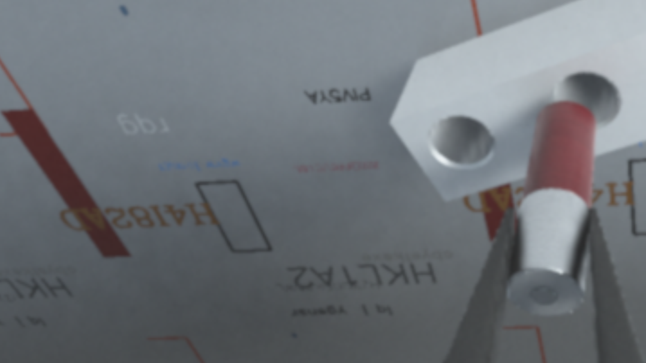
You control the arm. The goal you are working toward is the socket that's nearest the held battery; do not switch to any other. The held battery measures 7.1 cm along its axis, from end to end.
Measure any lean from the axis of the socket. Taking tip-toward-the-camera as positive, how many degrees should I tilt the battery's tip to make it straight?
-4 degrees

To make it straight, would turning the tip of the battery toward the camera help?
No

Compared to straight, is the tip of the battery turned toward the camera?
Yes

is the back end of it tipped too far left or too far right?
left

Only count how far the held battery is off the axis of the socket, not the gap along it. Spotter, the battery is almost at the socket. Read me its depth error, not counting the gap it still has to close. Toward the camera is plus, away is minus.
-6.5 mm

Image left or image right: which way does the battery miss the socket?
Image left
